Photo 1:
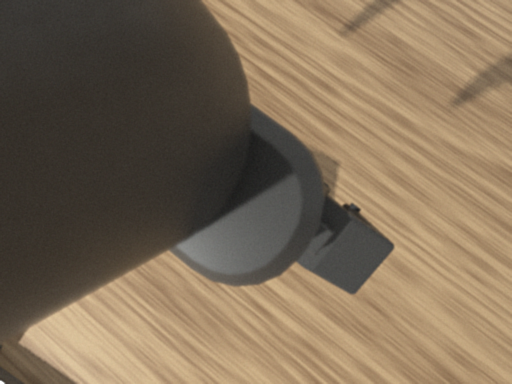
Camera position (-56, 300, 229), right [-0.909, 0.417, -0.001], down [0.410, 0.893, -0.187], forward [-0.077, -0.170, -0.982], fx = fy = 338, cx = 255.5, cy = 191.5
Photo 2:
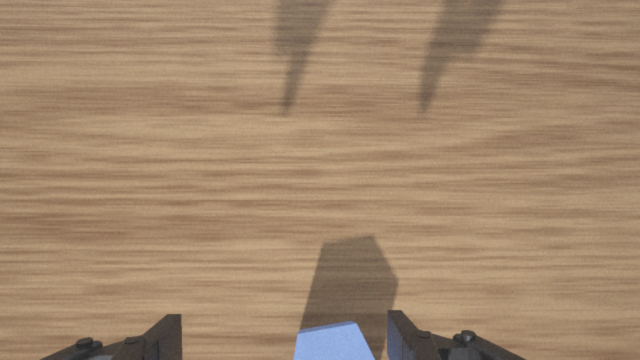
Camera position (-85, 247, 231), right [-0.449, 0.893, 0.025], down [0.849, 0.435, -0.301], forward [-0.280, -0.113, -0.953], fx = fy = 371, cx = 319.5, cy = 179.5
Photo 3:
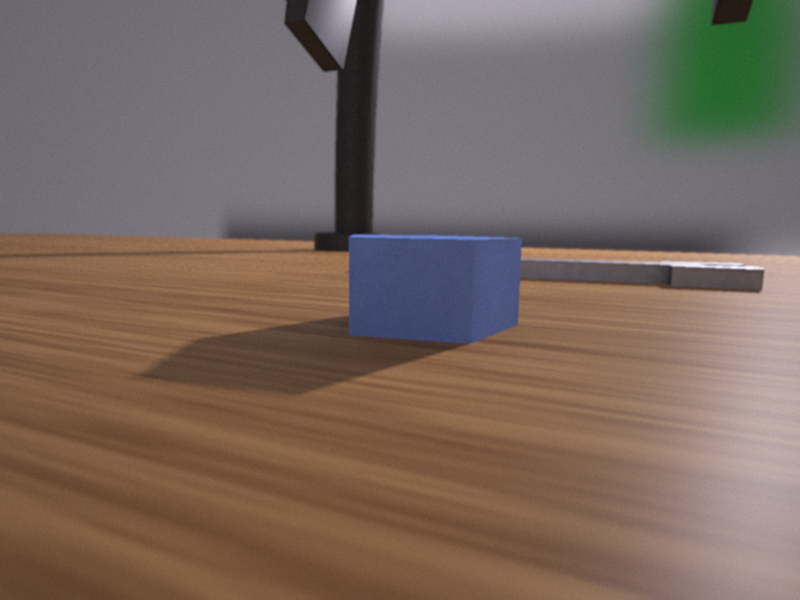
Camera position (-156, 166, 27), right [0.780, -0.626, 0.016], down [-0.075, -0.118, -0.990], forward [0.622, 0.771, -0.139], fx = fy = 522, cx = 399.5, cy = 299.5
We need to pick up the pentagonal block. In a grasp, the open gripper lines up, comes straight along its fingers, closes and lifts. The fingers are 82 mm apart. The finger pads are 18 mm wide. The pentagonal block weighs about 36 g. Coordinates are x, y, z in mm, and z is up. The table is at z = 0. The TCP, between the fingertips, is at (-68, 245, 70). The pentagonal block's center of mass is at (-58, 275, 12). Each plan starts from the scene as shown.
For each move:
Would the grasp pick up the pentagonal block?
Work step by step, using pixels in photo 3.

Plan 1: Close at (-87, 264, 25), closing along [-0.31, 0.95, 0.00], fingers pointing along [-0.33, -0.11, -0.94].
Open fingertips: (244, 233) and (542, 242)
Their height above the table: 25 mm
Way in: clear.
The fingers overlap it by 3 mm from their tips.
They only catch its edge, so the first finger pushes it aside.
Answer: No.

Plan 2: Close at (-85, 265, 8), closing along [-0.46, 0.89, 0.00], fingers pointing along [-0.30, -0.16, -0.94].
Open fingertips: (233, 298) and (550, 326)
Their height above the table: 8 mm
Way in: clear.
The fingers overlap it by 21 mm from their tips.
Width at the pads: 35 mm
Once gripped, the pads press on it about 20° from head-on.
Weight: about 36 g
Center of mass: (427, 281)
The pads can hold that.
Answer: Yes.

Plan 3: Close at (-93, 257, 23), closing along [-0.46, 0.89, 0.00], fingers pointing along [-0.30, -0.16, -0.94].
Open fingertips: (210, 240) and (565, 251)
Their height above the table: 23 mm
Way in: clear.
Between the pads: nothing. They close 6 mm to the side of it.
Answer: No.

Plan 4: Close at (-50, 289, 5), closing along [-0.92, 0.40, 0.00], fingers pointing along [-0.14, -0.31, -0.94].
Open fingertips: (281, 301) and (534, 296)
Their height above the table: 5 mm
Way in: clear.
The fingers overlap it by 21 mm from their tips.
Width at the pads: 39 mm
Once gripped, the pads press on it about 20° from head-on.
Weight: about 36 g
Center of mass: (427, 281)
The pads can hold that.
Answer: Yes.

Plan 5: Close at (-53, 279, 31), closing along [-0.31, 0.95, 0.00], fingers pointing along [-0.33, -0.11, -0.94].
Open fingertips: (324, 214) and (578, 213)
Their height above the table: 31 mm
Way in: clear.
Between the pads: nothing. They close 4 mm short of it.
Answer: No.

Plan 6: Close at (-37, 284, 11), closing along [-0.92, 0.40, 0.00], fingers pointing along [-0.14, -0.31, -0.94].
Open fingertips: (329, 281) and (569, 278)
Their height above the table: 11 mm
Way in: clear.
The fingers overlap it by 15 mm from their tips.
Width at the pads: 36 mm
Once gripped, the pads press on it about 20° from head-on.
Weight: about 36 g
Center of mass: (427, 281)
The pads can hold that.
Answer: Yes.

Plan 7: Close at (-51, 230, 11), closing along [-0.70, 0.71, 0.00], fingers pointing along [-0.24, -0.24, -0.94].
Open fingertips: (405, 297) and (784, 309)
Their height above the table: 11 mm
Way in: a finger hits the pentagonal block at (409, 240).
Answer: No.

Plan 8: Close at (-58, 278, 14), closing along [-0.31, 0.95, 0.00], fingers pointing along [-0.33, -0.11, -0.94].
Open fingertips: (313, 267) and (566, 286)
Their height above the table: 14 mm
Way in: clear.
The fingers overlap it by 15 mm from their tips.
Width at the pads: 47 mm
Once gripped, the pads press on it head-on.
Weight: about 36 g
Center of mass: (427, 281)
The pads can hold that.
Answer: Yes.
